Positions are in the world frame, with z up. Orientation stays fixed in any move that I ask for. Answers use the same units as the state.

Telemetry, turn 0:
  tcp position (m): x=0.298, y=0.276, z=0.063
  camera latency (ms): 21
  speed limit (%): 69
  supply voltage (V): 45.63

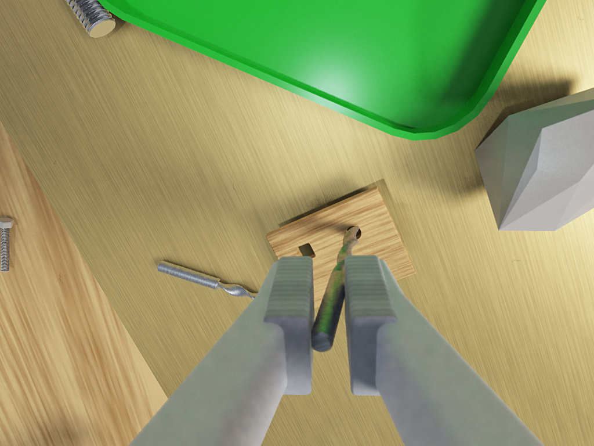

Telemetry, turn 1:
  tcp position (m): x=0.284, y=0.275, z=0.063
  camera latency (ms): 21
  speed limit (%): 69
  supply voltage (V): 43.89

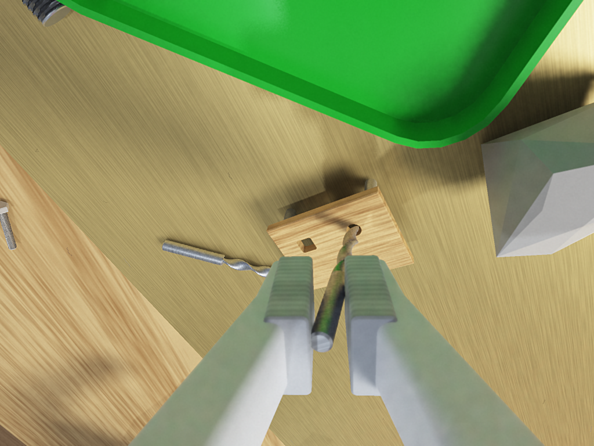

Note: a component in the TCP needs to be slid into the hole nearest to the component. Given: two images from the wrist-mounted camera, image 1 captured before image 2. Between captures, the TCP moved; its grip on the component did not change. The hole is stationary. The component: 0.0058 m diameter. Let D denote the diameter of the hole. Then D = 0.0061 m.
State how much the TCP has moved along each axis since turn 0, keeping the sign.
x=-0.014, y=-0.001, z=0.000

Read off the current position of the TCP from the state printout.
x=0.284, y=0.275, z=0.063
